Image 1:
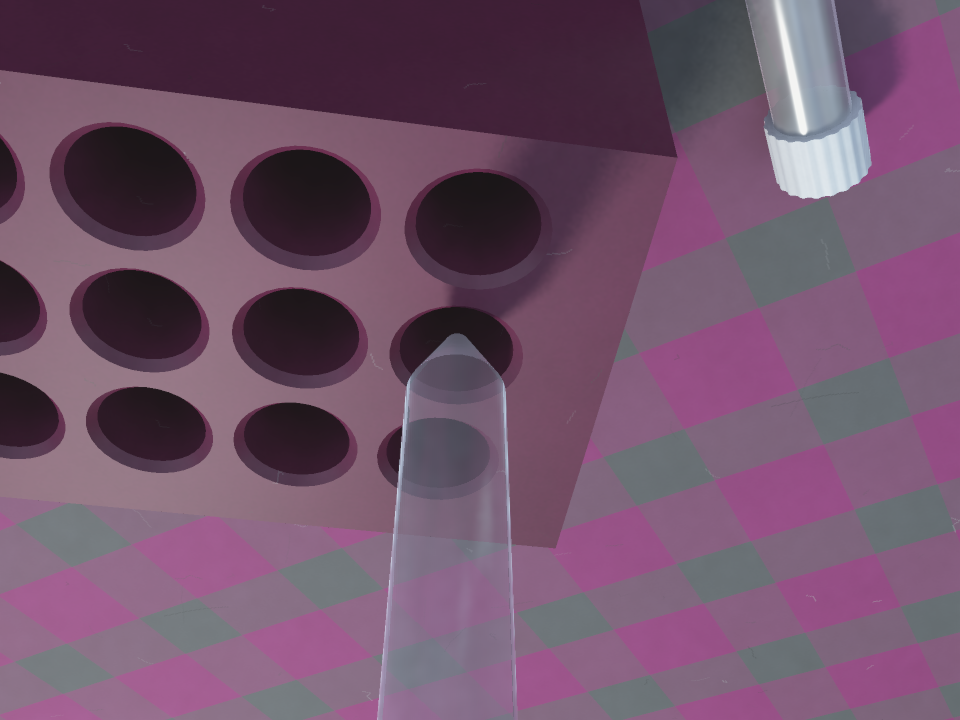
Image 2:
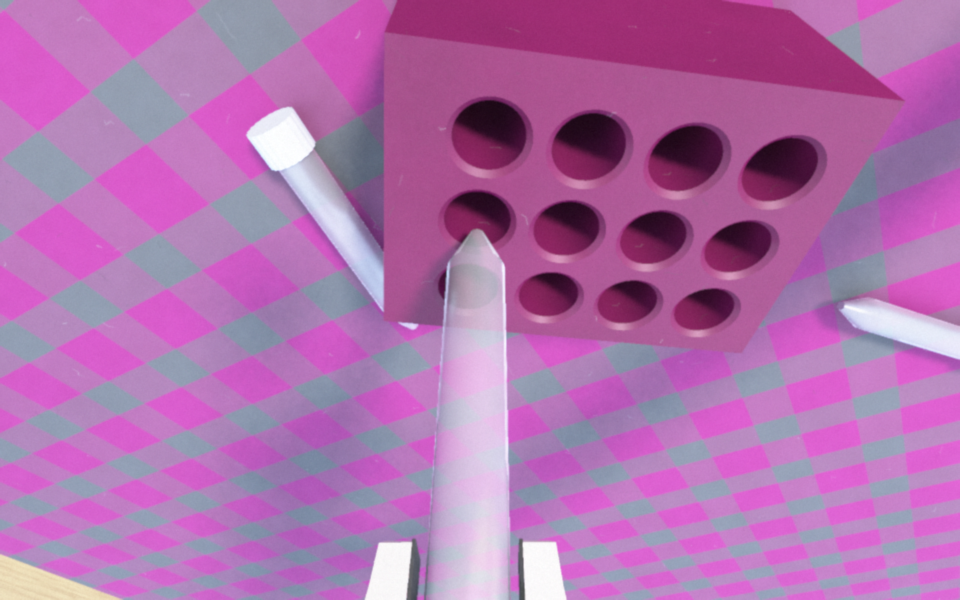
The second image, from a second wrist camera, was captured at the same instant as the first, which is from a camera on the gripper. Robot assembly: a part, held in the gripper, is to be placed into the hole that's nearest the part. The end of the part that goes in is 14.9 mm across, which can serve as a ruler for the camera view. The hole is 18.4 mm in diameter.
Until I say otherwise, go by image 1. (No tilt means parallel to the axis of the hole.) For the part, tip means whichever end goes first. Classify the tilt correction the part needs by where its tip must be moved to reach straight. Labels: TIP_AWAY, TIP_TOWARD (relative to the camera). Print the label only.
TIP_TOWARD
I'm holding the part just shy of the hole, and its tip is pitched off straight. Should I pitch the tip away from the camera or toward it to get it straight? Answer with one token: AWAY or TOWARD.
TOWARD
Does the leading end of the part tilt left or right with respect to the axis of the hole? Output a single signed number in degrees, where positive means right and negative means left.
0
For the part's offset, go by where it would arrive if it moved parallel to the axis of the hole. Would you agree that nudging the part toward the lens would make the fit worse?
Yes
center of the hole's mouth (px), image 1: (456,357)
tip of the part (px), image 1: (457,343)
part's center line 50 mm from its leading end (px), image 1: (451,581)
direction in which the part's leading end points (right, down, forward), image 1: [0.00, -0.59, 0.81]
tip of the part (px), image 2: (476,234)
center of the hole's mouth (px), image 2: (477,223)
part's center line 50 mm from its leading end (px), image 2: (472,391)
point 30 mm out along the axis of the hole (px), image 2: (475,298)
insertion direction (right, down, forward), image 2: [0.00, -0.68, 0.73]
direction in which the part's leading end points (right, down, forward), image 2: [0.01, -0.76, 0.65]
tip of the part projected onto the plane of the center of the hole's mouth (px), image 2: (476,233)
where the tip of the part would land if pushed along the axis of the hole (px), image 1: (457,341)
